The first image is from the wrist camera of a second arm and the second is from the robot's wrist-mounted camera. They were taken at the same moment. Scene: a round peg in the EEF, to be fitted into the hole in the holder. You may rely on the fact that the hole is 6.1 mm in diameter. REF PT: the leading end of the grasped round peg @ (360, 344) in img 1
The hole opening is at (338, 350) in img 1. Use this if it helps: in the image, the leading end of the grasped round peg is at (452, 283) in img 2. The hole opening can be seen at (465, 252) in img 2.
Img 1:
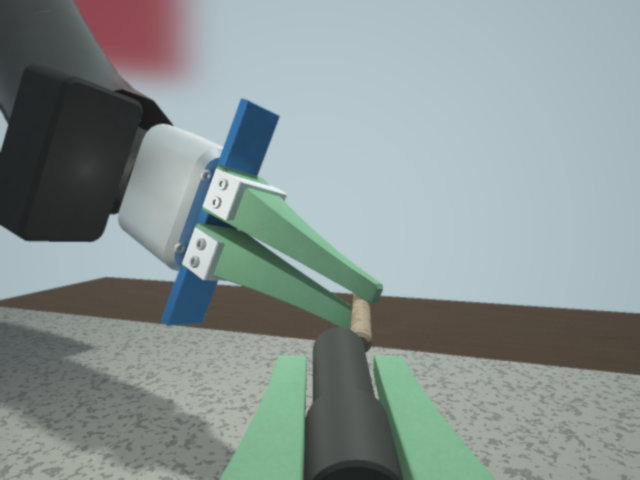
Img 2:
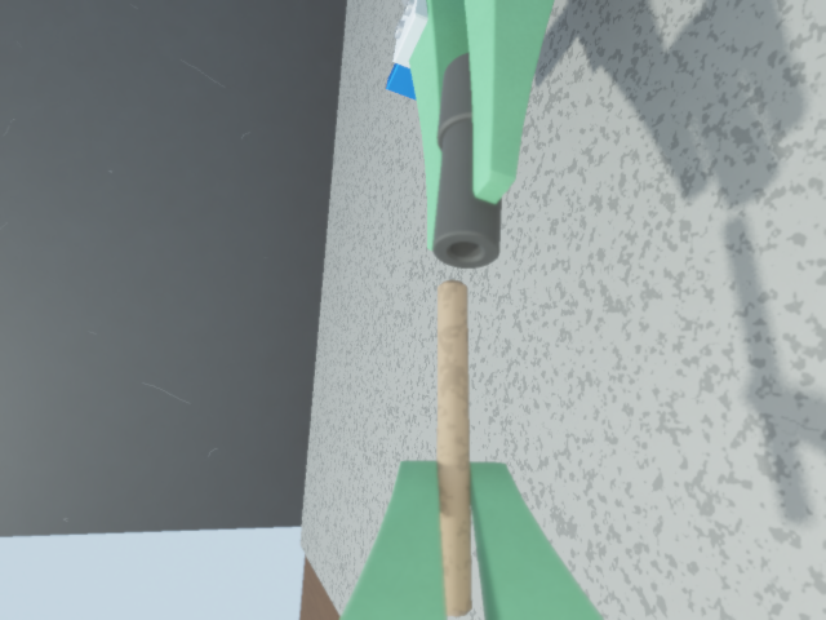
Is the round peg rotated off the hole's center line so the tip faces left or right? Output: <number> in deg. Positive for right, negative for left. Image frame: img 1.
-5
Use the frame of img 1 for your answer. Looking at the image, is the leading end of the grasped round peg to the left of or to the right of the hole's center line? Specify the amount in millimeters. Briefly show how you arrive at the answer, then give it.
Tip at (360, 344), hole at (338, 350)
Gap along the axis ≈ 3.8 mm
Pushed straight in, it lands at (362, 351)
Its miss has a component of 23.2 px right
Scale that way ≈ 3.95 px/mm
Offset = 23.2 / 3.95 = 5.9 mm
Answer: 5.9 mm right
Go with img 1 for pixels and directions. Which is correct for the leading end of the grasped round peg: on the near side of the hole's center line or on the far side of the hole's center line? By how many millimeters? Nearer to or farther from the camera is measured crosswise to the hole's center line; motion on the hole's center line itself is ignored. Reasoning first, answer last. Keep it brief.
Img 1: tip at (360, 344), hole at (338, 350)
Img 2: tip at (452, 283), hole at (465, 252)
Let g be the gap along the axis, d the offset away from img 1's camera, and s the offset to the right in img 1
s ≈ 5.9 mm
In img 1 it looks 1.0 mm out along the axis: 0.49 g - 0.87 d + 0.04 s = 1.0
In img 2 it looks 6.3 mm out along the axis: 0.84 g + 0.3 d + 0.45 s = 6.3
Solving: g = 3.9 mm, d = 1.3 mm
Answer: 1.3 mm to the far side
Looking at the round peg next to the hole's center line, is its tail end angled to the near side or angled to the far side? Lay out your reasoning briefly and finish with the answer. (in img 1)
Tip at (360, 344)
30 mm back along its center line: (361, 311)
If it were straight, that would be at (351, 299)
The difference has a component of 12.9 px to the far side
At about 2.83 px/mm, that's 12.9 / 2.83 = 4.6 mm
Its tail end leans asin(4.6 / 30) = 9° that way, so its tip points to the near side
Answer: Far side
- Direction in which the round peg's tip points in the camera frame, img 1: [-0.11, 0.11, -0.99]
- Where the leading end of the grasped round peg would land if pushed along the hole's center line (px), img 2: (453, 266)
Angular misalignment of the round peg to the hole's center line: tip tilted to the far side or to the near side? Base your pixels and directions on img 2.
Near side
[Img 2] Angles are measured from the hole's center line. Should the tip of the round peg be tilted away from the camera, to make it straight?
Yes
